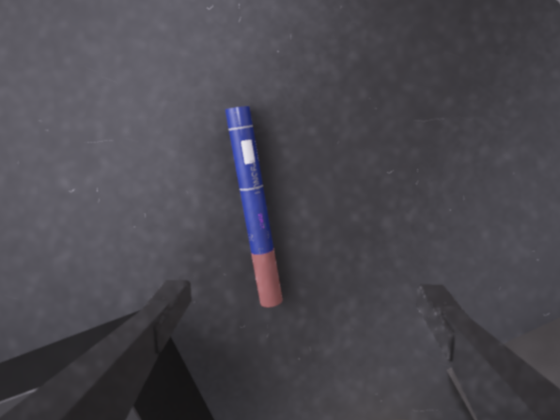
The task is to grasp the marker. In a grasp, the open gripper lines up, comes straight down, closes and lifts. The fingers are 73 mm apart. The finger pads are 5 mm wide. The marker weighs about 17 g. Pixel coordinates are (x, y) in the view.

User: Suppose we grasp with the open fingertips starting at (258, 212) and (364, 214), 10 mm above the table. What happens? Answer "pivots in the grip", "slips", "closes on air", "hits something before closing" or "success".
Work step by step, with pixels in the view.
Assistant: Way in: a finger hits the marker at (255, 219).
Answer: hits something before closing
